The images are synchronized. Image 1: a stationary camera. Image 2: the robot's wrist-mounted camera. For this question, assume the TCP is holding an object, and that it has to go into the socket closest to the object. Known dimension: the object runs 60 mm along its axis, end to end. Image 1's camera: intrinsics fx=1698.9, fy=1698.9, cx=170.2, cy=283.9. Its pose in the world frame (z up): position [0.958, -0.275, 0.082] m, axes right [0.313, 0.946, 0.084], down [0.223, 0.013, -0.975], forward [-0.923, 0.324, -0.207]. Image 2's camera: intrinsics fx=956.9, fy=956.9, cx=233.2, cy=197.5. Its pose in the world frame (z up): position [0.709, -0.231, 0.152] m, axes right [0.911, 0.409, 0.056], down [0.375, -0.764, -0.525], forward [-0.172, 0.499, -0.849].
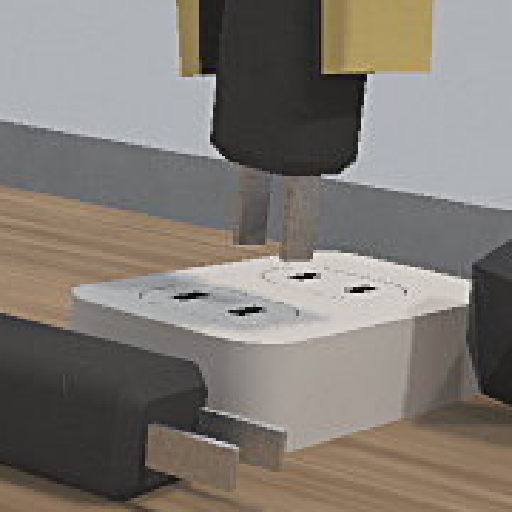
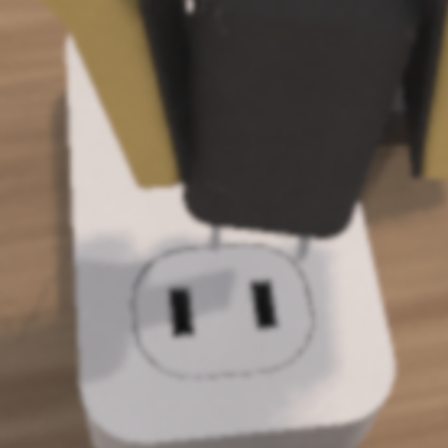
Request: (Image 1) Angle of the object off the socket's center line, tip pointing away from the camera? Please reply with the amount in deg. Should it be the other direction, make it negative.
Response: 1
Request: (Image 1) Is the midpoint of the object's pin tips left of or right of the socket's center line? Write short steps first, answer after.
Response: Tip at (271, 253), socket at (218, 303)
Gap along the axis ≈ 9.3 mm
Pushed straight in, it lands at (266, 305)
Its miss has a component of 47.9 px right
Scale that way ≈ 5.75 px/mm
Offset = 47.9 / 5.75 = 8.3 mm
Final answer: Right
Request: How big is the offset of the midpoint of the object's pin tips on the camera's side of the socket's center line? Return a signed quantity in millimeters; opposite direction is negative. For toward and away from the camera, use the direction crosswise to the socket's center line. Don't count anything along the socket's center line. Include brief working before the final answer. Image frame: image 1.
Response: Image 1: tip at (271, 253), socket at (218, 303)
Image 2: tip at (258, 238), socket at (222, 307)
Let g be the gap along the axis, d the offset away from image 1's camera, and s the offset to the right in image 1
s ≈ 8.3 mm
In image 1 it looks 9.5 mm out along the axis: 0.98 g + 0.21 d = 9.5
In image 2 it looks 4.2 mm across the axis (right is positive): -0.76 d + 0.65 s = 4.2
Solving: g = 9.4 mm, d = 1.6 mm
Final answer: -1.6
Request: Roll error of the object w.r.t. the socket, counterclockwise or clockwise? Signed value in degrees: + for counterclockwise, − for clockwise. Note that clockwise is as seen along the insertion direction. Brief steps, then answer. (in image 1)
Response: Across its tip, its midline runs from (258, 254) to (285, 252)
Matched to the socket, that would run from (260, 255) to (282, 251)
So it's rolled about 13° clockwise
Final answer: -13
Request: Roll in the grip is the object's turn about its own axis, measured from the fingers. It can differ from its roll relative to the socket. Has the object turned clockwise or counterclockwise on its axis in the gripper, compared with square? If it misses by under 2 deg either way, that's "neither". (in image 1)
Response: Clockwise
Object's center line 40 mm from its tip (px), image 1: (297, 21)
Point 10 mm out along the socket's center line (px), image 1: (224, 246)
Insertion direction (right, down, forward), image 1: [-0.08, 0.97, 0.21]
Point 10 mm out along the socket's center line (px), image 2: (225, 278)
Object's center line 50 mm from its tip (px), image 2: (302, 3)
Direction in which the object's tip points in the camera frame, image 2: [-0.07, 0.52, 0.85]
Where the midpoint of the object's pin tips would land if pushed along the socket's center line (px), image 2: (253, 267)
